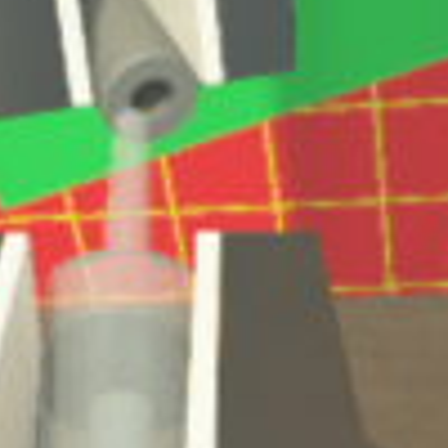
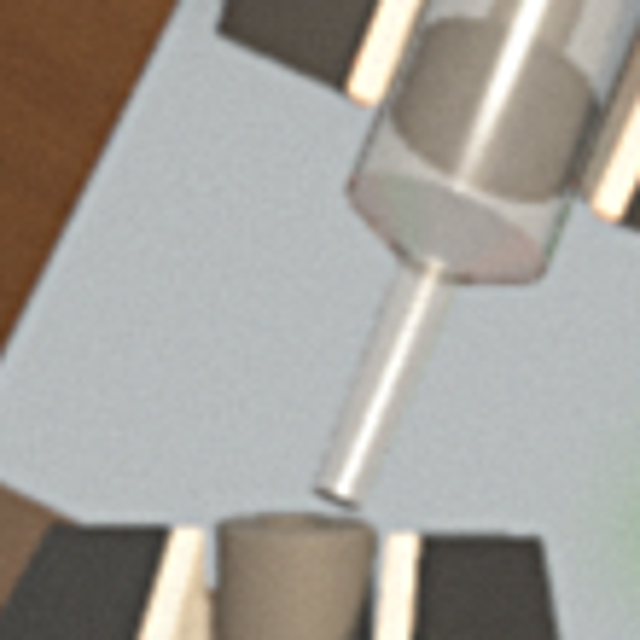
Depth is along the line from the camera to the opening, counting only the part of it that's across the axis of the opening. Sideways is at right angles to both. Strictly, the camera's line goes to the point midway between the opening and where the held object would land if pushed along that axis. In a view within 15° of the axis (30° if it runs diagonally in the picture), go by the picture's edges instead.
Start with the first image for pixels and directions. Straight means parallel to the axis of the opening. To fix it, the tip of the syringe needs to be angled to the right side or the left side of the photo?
It needs to be angled to the left side.
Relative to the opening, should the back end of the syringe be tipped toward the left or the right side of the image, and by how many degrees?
Toward the right side, 27 degrees
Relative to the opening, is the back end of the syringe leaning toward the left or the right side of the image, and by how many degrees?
Toward the left side, 27 degrees
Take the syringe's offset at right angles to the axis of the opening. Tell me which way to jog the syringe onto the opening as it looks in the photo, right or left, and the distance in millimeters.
Right, 2.9 millimeters
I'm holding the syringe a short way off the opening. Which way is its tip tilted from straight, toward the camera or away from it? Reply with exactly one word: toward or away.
toward
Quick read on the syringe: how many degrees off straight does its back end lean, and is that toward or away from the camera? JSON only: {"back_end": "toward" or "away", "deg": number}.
{"back_end": "away", "deg": 9}
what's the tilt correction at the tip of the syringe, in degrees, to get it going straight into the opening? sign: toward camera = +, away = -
-9°
